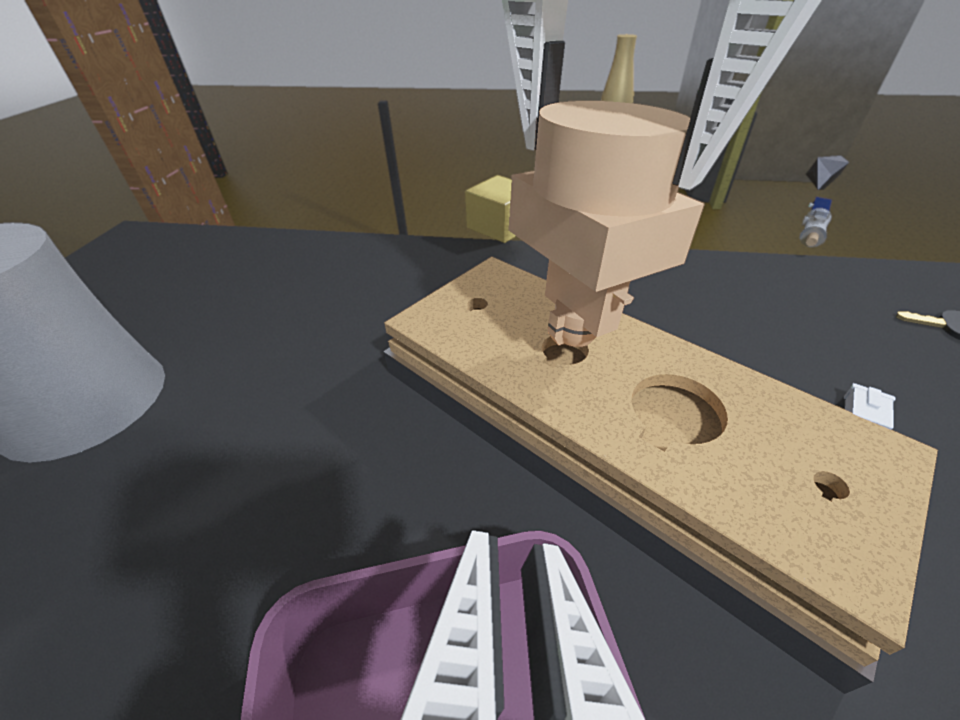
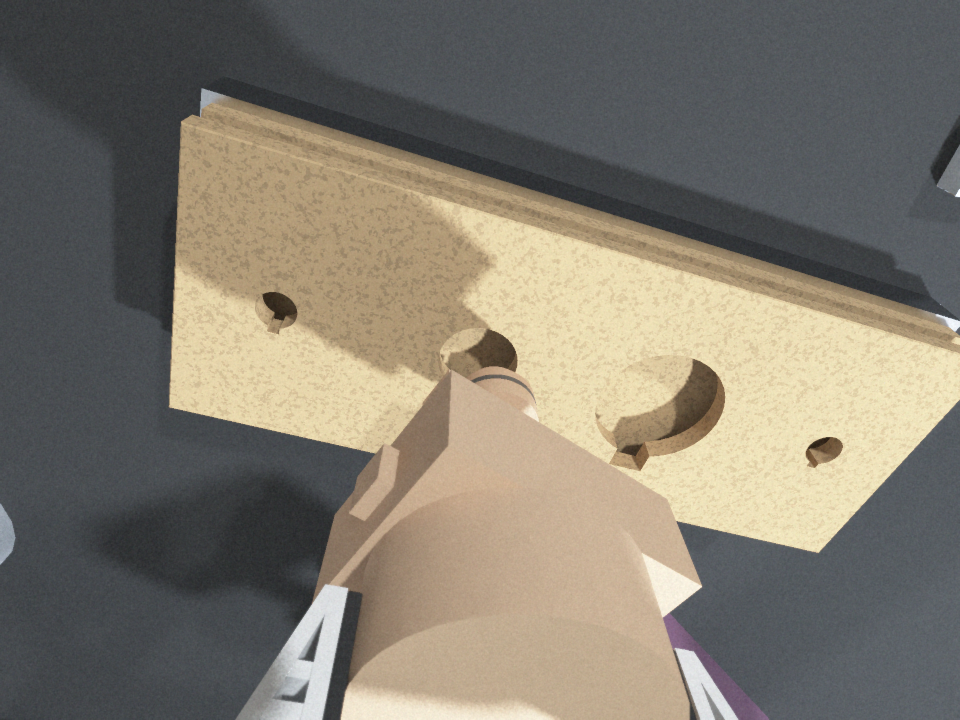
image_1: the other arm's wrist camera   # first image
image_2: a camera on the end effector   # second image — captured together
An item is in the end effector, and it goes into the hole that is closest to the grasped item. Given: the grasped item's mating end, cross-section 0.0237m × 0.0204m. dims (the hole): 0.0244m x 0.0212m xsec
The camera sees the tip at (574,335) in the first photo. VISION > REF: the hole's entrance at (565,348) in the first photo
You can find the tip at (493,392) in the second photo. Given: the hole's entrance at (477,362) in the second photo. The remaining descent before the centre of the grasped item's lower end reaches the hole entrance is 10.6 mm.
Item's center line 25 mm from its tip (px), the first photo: (584,284)
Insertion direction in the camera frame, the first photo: [0.02, 0.74, 0.68]
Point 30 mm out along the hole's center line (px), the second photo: (477,436)
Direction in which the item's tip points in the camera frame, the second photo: [-0.02, -0.50, 0.87]
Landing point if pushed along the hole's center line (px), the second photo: (492,368)
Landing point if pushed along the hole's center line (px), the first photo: (572,353)
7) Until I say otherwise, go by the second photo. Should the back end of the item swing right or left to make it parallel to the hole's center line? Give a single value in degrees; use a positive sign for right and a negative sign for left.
-1
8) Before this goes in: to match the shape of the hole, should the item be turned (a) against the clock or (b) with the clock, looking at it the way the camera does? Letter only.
a
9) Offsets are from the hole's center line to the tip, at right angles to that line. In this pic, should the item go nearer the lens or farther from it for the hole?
Nearer
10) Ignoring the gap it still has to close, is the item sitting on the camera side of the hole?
No
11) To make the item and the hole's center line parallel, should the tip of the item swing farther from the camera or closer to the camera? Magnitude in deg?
4° closer
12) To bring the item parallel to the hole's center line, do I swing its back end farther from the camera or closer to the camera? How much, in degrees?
4° farther
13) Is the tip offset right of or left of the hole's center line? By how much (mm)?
3.9 mm right
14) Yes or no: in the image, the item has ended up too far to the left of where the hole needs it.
No
